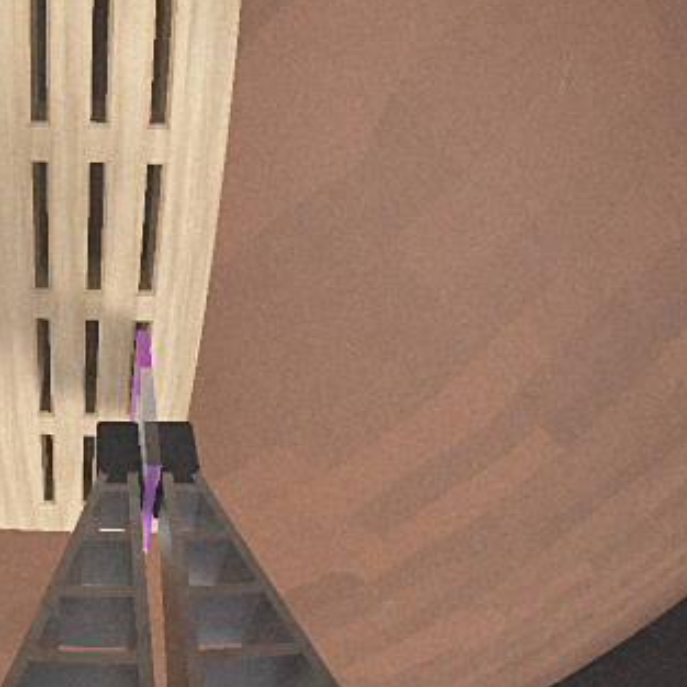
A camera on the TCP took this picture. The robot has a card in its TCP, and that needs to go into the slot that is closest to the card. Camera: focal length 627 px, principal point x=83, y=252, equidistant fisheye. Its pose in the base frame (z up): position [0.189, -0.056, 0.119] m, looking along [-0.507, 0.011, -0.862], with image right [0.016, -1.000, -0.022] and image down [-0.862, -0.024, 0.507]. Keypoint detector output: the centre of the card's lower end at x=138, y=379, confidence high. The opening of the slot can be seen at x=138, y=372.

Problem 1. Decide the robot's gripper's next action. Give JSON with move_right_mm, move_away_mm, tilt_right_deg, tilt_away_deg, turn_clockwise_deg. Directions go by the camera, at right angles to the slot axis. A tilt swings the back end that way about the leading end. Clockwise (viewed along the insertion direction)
{"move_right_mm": 0.1, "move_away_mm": -0.1, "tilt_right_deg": 0, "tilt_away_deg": 0, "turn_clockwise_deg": 0}
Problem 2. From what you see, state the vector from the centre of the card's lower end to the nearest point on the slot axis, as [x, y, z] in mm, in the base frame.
[0.1, -0.1, 0.0]
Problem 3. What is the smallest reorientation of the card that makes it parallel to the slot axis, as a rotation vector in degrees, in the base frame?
[0, 0, 0]
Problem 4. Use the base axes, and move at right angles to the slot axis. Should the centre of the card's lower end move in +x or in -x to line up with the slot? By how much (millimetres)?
+x, 0.1 mm
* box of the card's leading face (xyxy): [129, 330, 148, 422]
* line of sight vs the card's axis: 42°
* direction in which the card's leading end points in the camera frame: [0.02, -0.51, 0.86]
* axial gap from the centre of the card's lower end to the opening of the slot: 1.7 mm
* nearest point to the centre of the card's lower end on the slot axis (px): x=138, y=378
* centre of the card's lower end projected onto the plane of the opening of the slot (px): x=137, y=373
